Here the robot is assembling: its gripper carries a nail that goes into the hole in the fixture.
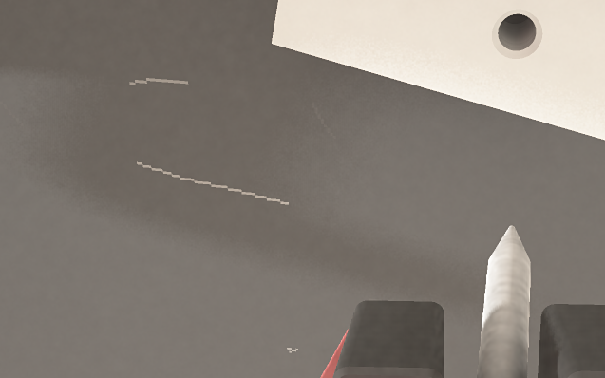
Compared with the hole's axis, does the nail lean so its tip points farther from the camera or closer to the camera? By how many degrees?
0.3° closer
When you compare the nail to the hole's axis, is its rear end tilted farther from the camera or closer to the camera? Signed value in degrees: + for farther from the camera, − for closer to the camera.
0.3
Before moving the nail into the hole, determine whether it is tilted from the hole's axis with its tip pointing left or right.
right
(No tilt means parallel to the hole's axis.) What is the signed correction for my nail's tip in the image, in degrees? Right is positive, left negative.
-3.1°
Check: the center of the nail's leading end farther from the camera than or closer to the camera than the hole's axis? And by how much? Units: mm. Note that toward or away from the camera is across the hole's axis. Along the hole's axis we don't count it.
10.6 mm farther
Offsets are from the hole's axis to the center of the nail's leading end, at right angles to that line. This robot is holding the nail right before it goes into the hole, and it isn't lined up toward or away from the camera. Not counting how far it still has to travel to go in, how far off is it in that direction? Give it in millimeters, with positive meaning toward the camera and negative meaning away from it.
-10.6 mm
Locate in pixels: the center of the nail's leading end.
[511, 228]
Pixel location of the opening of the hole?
[517, 35]
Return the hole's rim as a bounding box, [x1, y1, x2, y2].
[497, 16, 536, 53]
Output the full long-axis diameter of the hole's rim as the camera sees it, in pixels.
39
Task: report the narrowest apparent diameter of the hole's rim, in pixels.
37
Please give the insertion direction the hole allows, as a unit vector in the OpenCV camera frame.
[0.07, -0.62, 0.79]
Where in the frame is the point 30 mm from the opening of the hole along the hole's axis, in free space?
[522, 125]
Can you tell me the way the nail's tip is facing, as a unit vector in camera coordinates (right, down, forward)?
[0.12, -0.62, 0.77]
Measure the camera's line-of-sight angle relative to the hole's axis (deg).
21.6
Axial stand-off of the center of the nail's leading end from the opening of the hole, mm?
37.5 mm
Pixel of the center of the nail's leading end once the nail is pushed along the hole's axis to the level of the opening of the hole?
[508, 97]
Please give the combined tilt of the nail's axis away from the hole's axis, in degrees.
3.1
